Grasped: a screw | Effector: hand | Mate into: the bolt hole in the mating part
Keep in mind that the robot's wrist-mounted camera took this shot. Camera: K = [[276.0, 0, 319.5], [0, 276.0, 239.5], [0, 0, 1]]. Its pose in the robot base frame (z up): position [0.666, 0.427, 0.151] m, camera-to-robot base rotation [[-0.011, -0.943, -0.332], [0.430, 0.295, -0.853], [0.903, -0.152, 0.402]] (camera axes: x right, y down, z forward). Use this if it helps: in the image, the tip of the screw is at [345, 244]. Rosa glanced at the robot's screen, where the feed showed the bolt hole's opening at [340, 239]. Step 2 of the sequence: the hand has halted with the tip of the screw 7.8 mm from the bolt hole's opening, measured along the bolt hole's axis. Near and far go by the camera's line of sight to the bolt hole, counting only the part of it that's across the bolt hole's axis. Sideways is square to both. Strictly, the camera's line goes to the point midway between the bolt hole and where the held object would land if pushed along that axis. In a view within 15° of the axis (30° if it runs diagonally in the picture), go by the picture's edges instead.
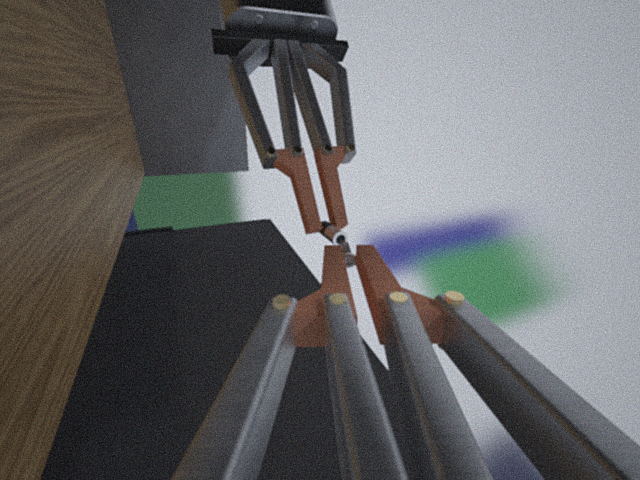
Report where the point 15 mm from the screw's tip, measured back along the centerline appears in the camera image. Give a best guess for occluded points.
[348, 257]
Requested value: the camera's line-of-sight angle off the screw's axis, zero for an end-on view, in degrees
22.7°
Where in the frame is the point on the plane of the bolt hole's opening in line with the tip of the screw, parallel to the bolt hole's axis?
[338, 239]
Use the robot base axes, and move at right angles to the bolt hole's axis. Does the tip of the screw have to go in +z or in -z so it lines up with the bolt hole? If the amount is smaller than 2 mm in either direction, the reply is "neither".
neither
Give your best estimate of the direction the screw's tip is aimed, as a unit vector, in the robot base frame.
[0.03, -0.91, 0.42]
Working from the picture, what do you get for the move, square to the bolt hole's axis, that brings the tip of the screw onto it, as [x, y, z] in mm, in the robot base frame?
[0.0, 0.1, 1.3]
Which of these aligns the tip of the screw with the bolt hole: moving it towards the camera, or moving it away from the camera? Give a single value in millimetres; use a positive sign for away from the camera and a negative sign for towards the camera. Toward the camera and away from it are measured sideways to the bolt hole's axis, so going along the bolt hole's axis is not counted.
+1.0
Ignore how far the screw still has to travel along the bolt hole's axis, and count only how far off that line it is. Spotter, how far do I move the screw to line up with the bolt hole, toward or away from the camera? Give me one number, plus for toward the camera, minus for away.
-1.0 mm
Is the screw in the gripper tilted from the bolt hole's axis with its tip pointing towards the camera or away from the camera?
Away
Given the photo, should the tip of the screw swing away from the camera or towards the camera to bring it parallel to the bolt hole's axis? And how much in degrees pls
Towards, 14.9°
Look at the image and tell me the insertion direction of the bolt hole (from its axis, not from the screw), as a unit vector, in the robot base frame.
[0.00, -1.00, 0.08]
